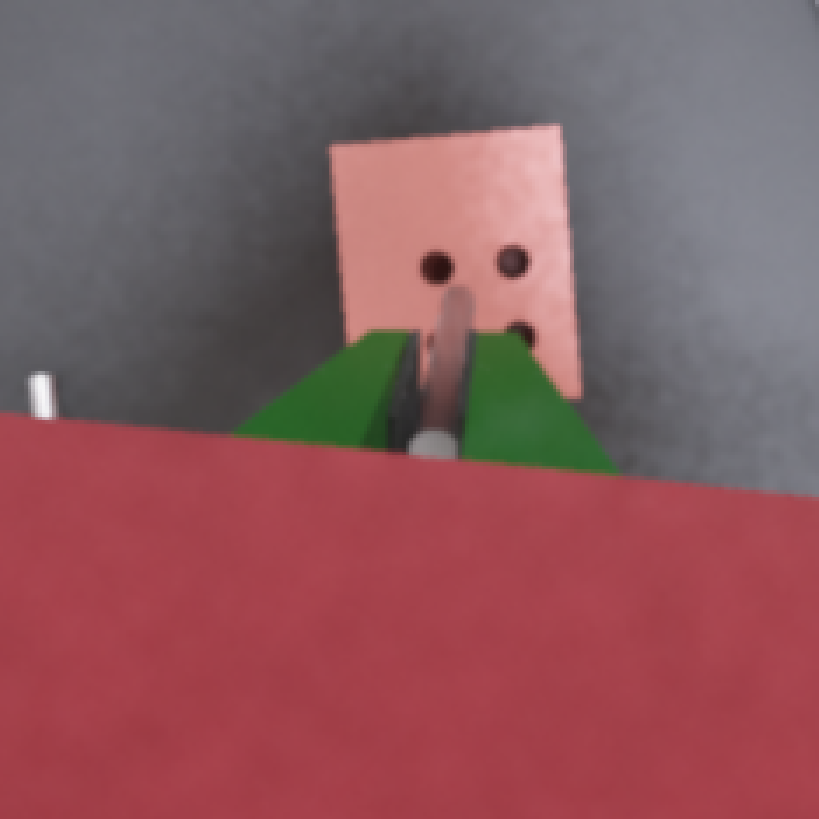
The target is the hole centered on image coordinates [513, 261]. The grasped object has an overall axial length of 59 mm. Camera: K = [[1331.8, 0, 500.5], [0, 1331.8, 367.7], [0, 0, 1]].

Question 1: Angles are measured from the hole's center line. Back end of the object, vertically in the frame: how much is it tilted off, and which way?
13°, down

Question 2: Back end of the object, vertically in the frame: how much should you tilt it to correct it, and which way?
13°, up

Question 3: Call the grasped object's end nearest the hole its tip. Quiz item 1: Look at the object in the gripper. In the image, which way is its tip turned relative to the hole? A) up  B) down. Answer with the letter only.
A

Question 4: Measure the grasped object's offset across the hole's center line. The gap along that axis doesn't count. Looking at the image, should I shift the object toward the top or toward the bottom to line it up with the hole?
Shift it toward the top of the image.

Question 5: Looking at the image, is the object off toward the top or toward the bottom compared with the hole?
It's off toward the bottom of the image.

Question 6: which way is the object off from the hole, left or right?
left
